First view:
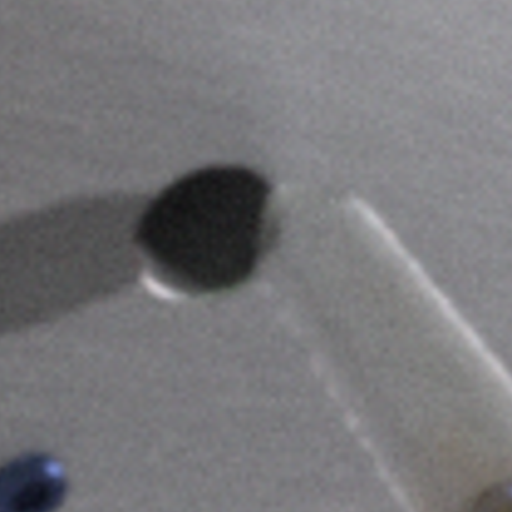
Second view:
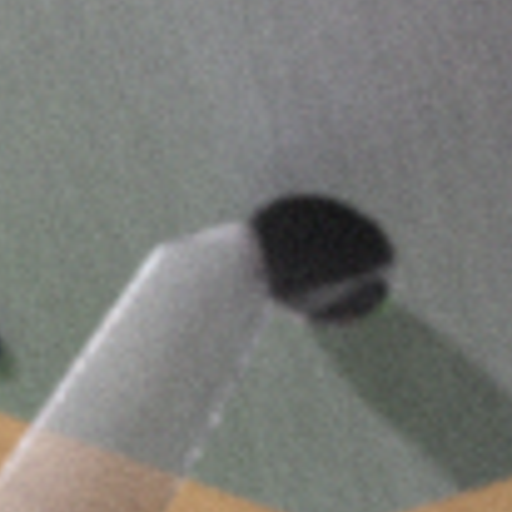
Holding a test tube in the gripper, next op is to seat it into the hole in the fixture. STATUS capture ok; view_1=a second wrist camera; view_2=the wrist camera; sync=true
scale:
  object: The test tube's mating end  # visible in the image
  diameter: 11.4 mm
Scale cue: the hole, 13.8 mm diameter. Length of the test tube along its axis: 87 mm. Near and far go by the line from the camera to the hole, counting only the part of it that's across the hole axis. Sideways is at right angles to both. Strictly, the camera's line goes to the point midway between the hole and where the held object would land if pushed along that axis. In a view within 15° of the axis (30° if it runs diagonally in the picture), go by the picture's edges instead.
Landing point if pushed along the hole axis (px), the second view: (247, 226)
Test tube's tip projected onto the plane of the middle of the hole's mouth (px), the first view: (275, 190)
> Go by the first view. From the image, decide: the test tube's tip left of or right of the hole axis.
Right
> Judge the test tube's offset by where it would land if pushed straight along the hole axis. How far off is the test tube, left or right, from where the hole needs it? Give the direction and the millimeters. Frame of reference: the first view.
7.0 mm right
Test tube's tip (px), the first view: (281, 198)
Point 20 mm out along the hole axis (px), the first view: (279, 342)
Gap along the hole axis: 1.8 mm
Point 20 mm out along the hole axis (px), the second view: (254, 384)
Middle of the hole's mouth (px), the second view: (317, 261)
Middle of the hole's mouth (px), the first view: (211, 233)
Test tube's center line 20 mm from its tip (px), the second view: (168, 353)
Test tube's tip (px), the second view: (241, 235)
